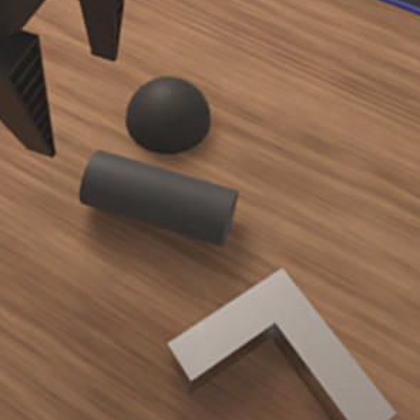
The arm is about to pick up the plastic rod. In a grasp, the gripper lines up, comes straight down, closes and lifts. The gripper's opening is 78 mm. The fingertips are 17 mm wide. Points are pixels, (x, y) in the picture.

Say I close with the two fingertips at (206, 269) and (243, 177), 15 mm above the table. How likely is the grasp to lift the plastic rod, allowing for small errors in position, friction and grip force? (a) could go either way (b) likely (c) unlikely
b
